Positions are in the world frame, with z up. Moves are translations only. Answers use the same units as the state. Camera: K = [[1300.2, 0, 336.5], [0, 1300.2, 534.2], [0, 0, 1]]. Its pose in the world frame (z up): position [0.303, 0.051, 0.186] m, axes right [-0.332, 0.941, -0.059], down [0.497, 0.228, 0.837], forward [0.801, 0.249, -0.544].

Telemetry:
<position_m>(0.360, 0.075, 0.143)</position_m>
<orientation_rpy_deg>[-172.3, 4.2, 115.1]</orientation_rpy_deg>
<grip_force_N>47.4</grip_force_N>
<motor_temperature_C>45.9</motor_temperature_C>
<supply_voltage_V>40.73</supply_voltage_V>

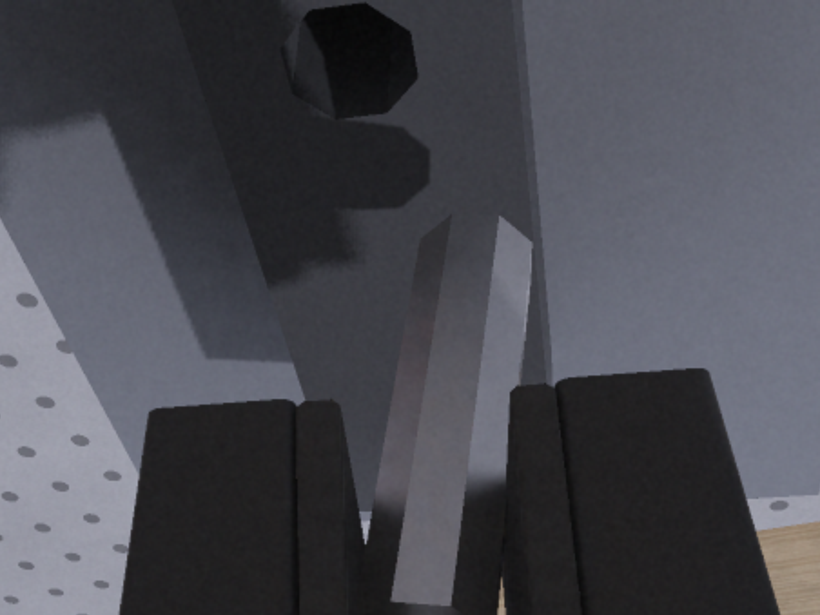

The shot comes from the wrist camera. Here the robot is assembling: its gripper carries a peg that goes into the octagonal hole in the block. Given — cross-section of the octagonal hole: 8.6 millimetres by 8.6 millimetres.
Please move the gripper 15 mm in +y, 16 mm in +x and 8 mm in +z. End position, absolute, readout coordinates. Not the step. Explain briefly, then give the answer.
Now at (0.360, 0.075, 0.143)
Move by (0.016, 0.015, 0.008)
x: 0.360 + 0.016 = 0.376
y: 0.075 + 0.015 = 0.090
z: 0.143 + 0.008 = 0.151
So: (0.376, 0.090, 0.151)
